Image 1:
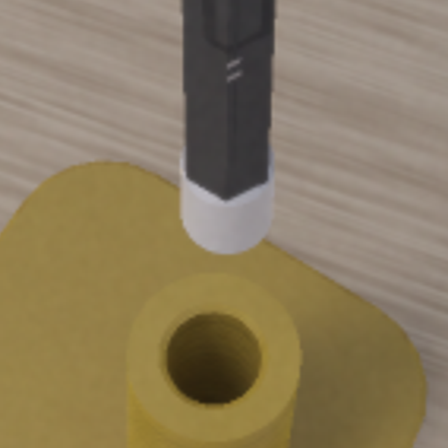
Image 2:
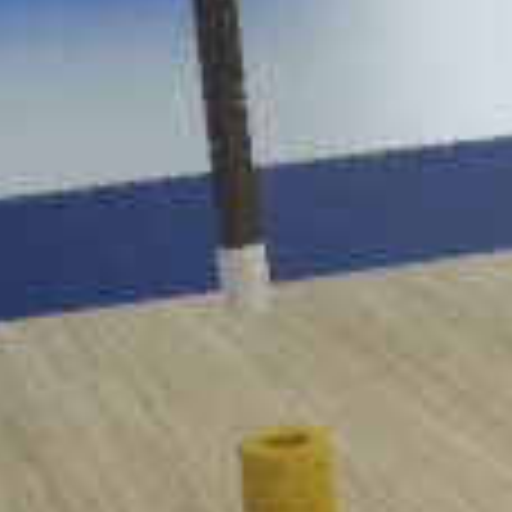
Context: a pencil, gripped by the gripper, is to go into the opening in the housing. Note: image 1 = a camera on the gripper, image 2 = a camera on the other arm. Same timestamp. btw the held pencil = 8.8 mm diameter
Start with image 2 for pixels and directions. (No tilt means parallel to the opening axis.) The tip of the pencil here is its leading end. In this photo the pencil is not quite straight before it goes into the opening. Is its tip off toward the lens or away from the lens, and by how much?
Away from the lens, 2°
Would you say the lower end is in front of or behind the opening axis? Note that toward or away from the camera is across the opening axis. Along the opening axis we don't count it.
In front
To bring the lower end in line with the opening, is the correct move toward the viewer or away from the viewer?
Away
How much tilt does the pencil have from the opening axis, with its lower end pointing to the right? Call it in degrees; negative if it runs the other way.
+1
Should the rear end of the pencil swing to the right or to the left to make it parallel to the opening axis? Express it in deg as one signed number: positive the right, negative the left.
+1
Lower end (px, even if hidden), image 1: (227, 215)
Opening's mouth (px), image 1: (213, 356)
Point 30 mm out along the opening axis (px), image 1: (221, 254)
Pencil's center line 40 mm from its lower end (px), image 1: (229, 24)
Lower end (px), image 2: (247, 312)
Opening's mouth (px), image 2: (283, 439)
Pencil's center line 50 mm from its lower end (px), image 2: (217, 33)
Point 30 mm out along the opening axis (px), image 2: (271, 285)
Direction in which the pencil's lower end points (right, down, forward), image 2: [0.09, 0.90, 0.42]
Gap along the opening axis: 26 mm
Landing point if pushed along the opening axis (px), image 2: (258, 445)
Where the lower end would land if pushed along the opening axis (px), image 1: (220, 305)
